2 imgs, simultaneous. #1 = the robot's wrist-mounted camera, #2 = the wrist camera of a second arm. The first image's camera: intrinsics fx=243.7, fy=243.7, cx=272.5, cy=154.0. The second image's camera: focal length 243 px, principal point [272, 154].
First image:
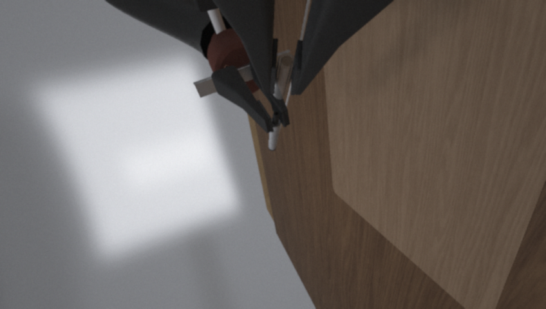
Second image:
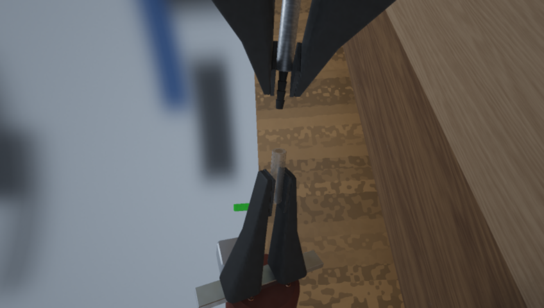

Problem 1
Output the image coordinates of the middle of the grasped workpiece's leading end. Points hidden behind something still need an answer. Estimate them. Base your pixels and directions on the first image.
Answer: [279, 92]
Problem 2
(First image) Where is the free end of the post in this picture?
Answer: [276, 113]
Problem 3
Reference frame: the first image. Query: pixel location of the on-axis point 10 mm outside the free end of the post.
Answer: [276, 108]
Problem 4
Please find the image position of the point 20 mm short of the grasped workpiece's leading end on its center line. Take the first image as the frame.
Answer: [282, 78]
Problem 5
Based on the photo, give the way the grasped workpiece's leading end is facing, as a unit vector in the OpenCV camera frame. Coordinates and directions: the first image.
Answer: [-0.06, 0.18, 0.98]
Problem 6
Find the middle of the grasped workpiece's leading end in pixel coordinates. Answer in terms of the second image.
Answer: [279, 150]
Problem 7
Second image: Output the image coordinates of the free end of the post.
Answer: [279, 108]
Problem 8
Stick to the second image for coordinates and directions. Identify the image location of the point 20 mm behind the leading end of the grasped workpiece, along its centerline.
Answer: [277, 177]
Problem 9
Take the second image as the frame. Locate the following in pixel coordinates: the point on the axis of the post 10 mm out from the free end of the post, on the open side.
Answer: [277, 123]
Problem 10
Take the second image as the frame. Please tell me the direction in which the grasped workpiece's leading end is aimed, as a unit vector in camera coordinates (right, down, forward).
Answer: [0.07, -0.90, -0.43]
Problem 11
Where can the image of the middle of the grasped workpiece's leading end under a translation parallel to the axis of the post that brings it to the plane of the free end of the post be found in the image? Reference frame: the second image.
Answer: [284, 110]
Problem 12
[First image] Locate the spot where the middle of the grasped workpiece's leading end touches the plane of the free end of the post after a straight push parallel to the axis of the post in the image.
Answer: [278, 107]
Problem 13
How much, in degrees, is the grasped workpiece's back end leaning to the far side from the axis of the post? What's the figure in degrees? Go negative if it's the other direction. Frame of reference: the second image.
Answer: 1
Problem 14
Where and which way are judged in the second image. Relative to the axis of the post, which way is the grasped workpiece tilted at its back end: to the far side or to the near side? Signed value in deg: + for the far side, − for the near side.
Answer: 1
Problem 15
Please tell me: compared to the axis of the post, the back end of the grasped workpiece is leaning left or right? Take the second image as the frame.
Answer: right
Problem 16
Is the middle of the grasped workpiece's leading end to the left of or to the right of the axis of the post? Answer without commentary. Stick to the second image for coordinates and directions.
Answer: right
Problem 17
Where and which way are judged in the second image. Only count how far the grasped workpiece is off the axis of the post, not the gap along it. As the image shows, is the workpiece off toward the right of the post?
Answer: Yes
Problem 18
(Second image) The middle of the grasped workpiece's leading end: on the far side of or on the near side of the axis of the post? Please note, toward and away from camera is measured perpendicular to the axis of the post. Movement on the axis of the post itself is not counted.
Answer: near side
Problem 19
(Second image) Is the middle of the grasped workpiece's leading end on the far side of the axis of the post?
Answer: no
